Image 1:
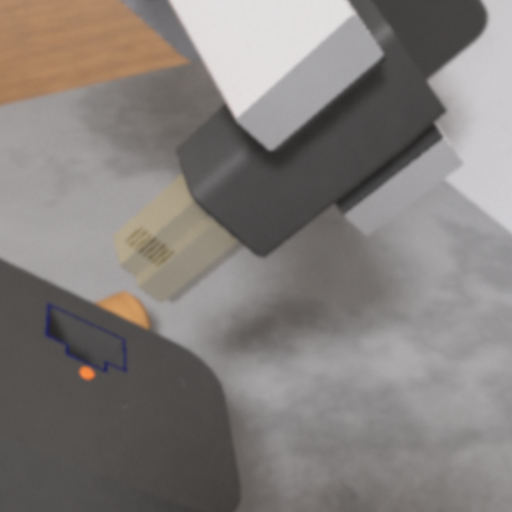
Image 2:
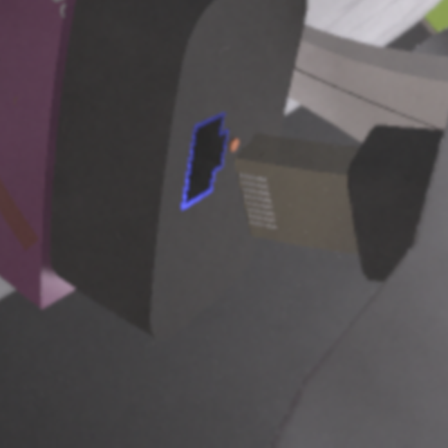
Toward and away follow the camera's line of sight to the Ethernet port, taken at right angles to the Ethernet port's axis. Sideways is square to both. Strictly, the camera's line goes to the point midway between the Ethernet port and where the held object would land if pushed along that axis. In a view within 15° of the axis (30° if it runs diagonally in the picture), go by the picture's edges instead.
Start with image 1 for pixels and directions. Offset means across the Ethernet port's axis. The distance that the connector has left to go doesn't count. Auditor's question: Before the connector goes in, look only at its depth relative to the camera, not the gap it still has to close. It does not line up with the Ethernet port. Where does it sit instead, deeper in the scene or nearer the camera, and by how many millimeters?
Deeper in the scene, 7 mm
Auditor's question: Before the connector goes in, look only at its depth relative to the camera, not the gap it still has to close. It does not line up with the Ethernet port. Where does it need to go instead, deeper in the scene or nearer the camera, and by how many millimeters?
Nearer the camera, 7 mm
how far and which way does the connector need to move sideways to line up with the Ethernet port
1 mm left
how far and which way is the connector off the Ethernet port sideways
1 mm right
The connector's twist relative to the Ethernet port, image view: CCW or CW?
CCW
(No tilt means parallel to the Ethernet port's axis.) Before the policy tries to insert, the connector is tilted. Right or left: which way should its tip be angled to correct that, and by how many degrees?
Right, 14.5 degrees
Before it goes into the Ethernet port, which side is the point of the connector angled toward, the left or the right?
It's angled toward the left.
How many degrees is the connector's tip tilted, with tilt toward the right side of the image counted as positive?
-14.5°
